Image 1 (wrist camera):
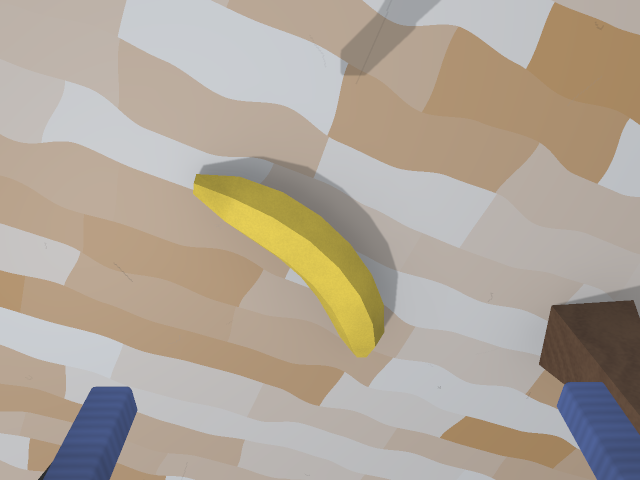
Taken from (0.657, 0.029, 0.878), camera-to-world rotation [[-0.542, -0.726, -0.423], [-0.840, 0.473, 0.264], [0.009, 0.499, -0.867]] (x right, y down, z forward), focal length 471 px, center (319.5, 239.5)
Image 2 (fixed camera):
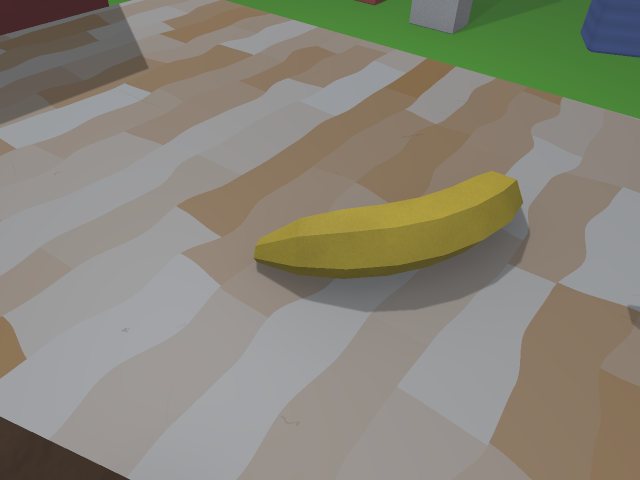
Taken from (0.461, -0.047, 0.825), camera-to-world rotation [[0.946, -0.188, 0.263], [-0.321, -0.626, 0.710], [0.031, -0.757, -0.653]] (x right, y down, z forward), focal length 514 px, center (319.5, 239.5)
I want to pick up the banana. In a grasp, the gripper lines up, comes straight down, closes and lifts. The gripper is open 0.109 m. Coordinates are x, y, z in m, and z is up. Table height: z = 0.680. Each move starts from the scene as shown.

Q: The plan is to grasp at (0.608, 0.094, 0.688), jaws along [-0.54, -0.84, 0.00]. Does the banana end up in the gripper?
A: No.

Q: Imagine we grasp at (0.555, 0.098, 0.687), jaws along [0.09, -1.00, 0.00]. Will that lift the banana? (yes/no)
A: yes

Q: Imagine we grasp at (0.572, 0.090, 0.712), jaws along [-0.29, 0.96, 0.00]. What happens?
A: The fingers miss it, and close on air.

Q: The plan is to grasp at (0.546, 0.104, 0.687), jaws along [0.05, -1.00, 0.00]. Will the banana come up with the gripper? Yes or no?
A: Yes

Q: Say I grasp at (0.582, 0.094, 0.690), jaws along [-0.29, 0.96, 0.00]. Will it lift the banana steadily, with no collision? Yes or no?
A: Yes

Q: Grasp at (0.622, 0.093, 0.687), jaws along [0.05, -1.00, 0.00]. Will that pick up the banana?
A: No.

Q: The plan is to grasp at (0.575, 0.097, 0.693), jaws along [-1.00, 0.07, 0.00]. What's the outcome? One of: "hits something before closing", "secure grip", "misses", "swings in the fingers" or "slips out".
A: hits something before closing
